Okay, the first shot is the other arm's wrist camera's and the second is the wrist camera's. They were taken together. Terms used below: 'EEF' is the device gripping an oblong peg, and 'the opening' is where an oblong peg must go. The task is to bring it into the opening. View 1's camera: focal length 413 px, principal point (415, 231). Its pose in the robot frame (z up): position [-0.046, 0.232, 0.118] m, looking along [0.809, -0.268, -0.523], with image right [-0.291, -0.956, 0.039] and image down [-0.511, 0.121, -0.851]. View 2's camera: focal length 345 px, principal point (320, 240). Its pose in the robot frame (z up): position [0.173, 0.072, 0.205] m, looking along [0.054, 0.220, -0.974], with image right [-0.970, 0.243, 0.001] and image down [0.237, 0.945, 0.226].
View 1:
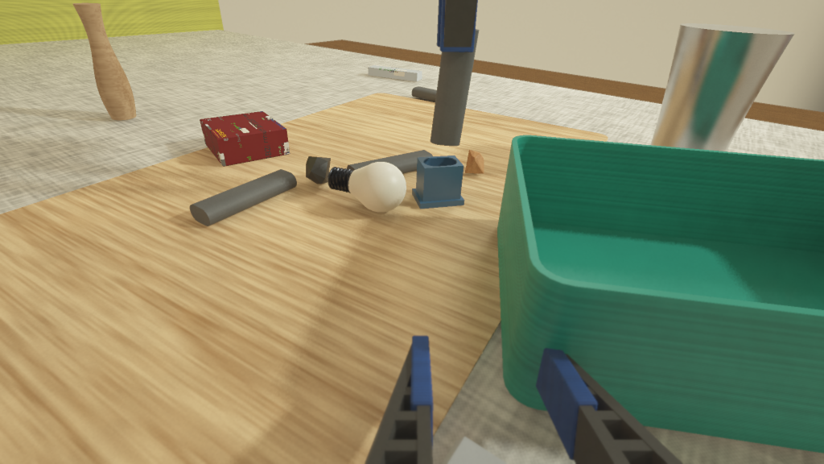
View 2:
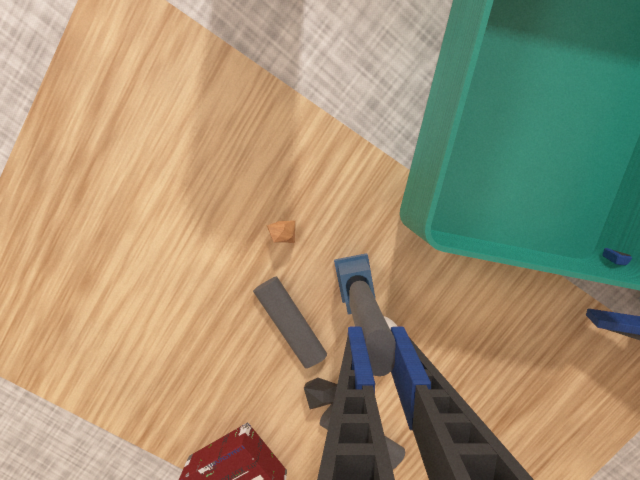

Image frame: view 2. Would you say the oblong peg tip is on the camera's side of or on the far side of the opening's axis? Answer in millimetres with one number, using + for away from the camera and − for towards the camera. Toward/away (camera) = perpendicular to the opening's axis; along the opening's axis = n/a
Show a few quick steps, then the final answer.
View 2: tip at (359, 296), opening at (358, 292)
View 1: tip at (444, 142), opening at (440, 161)
Let g be the gap along the axis, d the offset away from view 2's camera, and s the offset to the right in view 2
s ≈ -0.3 mm
In view 2 it looks 2.3 mm out along the axis: 0.39 g + 0.92 d = 2.3
In view 1 it looks 11.0 mm out along the axis: 0.93 g - 0.15 d - 0.34 s = 11.0
Solving: g = 11.3 mm, d = -2.3 mm
So: -2.3
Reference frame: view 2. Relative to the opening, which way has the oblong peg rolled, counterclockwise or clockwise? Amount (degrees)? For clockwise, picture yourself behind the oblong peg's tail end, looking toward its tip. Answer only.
clockwise, 11°
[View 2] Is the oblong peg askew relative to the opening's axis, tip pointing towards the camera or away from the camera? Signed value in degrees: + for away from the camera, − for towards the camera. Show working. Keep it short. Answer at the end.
If it were straight, the oblong peg would be seen about 23° from end-on
It's seen about 20° from end-on
Its tail end leans 23 - 20 = 3° towards the camera, so its tip points away from the camera
So: 3
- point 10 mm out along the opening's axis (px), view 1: (441, 145)
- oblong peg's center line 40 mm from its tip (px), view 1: (455, 70)
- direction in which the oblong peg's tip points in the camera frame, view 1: [-0.11, 0.85, 0.52]
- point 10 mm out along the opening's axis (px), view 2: (361, 299)
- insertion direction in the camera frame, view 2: [0.00, -0.23, 0.97]
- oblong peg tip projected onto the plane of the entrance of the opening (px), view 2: (357, 289)
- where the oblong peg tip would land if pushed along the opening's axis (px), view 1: (443, 160)
